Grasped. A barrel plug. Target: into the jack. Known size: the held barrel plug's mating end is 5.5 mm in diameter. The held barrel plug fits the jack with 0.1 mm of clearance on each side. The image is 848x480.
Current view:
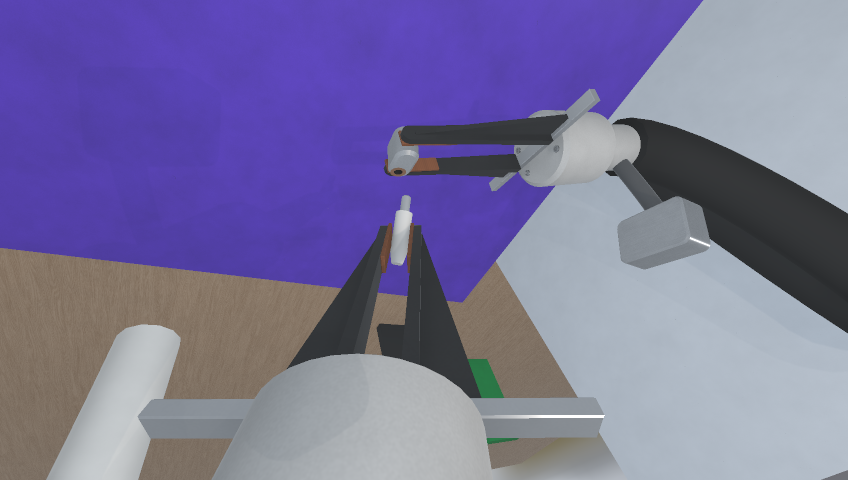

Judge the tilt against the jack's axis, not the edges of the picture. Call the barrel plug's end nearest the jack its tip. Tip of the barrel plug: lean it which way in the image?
Left

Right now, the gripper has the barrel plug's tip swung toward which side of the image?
Right

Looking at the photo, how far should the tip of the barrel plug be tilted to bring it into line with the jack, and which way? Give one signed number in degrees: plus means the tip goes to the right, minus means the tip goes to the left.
-10°

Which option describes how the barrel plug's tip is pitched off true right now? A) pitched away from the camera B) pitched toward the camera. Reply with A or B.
B

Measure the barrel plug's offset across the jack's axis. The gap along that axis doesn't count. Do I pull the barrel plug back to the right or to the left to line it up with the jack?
left

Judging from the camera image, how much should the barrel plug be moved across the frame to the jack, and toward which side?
4.6 mm toward the left

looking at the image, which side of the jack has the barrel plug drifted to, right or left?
right

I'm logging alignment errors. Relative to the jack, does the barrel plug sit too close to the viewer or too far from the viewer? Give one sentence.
It sits too close to the viewer.
